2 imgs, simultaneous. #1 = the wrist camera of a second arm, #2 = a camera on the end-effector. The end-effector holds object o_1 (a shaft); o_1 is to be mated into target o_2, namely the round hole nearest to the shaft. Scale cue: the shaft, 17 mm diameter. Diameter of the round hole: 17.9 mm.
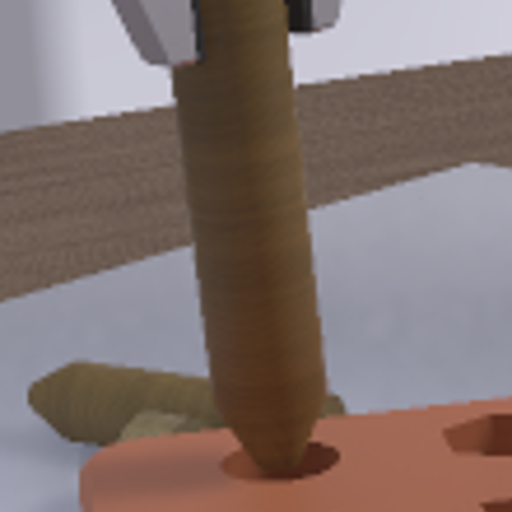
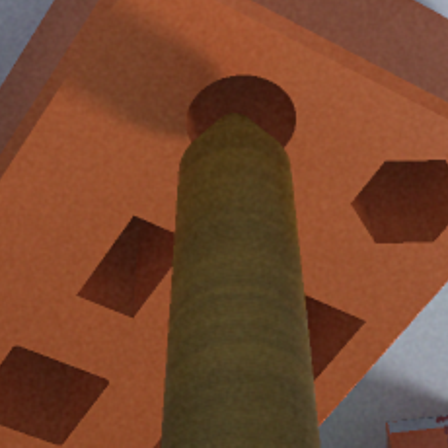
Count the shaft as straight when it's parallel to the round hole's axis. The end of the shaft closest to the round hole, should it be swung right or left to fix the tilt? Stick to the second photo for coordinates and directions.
It should be swung left.
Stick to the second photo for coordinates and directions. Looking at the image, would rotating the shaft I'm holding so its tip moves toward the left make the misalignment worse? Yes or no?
No
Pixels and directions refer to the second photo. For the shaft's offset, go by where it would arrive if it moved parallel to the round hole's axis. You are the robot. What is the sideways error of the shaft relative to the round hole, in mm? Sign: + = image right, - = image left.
-1.2 mm
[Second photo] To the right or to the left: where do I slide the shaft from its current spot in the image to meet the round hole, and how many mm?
To the right, 1.2 mm
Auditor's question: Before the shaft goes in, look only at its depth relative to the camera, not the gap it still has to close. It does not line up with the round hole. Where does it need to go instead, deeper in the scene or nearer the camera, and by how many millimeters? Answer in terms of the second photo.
Nearer the camera, 1.1 mm
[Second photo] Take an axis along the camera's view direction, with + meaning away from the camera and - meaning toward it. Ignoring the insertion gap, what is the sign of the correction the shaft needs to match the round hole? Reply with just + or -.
-
